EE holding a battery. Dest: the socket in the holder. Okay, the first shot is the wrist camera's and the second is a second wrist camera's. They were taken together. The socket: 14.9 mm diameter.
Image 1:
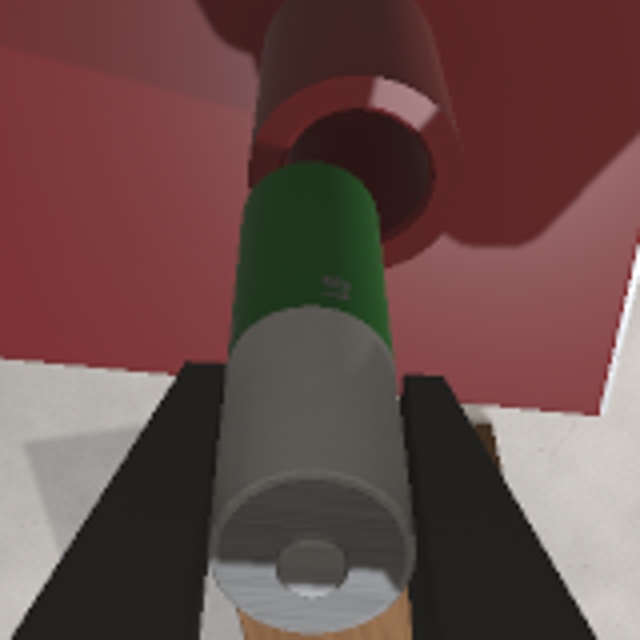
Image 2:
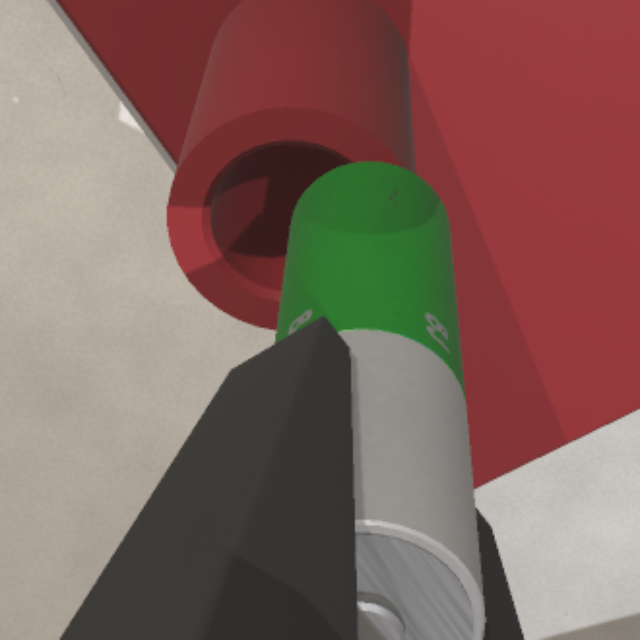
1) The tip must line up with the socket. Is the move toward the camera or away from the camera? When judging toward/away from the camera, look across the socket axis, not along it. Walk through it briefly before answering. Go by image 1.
Image 1: tip at (309, 221), socket at (356, 177)
Image 2: tip at (370, 232), socket at (292, 223)
Let g be the gap along the axis, d the offset away from image 1's camera, and s the offset to the right in image 1
s ≈ -5.0 mm
In image 1 it looks 4.3 mm out along the axis: 0.43 g + 0.9 d + 0.04 s = 4.3
In image 2 it looks 0.0 mm out along the axis: 0.46 g - 0.64 d - 0.62 s = 0.0
Solving: g = 0.1 mm, d = 4.9 mm
Answer: toward
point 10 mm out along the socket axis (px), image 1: (359, 222)
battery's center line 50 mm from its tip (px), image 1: (312, 558)
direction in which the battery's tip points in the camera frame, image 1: [0.02, -0.39, 0.92]
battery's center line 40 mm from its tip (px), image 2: (364, 515)
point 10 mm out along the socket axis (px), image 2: (286, 278)
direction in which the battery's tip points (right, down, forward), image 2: [0.04, -0.39, 0.92]
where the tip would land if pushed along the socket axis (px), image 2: (370, 231)
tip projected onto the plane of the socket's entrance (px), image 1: (309, 220)
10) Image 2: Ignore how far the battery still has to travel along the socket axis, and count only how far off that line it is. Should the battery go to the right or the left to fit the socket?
It should go to the left.
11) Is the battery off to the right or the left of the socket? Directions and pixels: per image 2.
It's off to the right.
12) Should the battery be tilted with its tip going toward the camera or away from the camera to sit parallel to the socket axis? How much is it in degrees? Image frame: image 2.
0°
